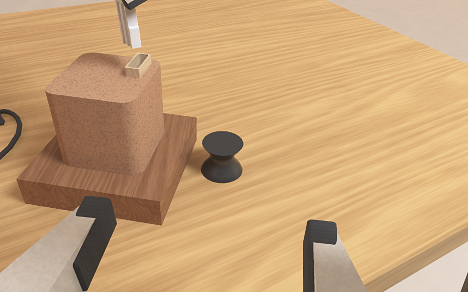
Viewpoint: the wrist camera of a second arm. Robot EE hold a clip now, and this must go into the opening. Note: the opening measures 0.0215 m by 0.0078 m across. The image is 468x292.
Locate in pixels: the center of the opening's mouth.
(138,60)

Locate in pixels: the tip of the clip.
(132,45)

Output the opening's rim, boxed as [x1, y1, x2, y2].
[126, 53, 148, 68]

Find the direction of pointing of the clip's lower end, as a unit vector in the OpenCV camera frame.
[0.05, 0.88, 0.48]

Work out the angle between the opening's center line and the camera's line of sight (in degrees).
64.9

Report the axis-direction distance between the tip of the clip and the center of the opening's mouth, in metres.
0.011

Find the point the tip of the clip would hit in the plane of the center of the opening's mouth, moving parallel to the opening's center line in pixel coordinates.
(133,59)

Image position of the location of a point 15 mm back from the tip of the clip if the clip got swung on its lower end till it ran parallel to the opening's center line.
(129,22)

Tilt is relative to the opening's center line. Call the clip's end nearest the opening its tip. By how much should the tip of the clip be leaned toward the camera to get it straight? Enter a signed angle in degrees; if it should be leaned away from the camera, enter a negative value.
-9.4°

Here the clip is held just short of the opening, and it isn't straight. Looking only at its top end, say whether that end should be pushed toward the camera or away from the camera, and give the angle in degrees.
Toward the camera, 9.4°

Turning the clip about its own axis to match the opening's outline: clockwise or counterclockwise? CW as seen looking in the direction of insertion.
Clockwise

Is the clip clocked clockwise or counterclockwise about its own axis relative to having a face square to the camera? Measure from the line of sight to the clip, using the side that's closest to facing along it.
Counterclockwise
